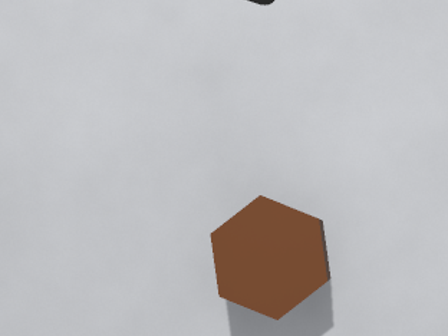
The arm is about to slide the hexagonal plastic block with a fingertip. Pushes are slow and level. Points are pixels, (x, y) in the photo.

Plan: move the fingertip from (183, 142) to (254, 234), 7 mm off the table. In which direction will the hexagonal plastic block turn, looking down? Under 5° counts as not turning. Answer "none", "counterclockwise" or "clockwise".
none
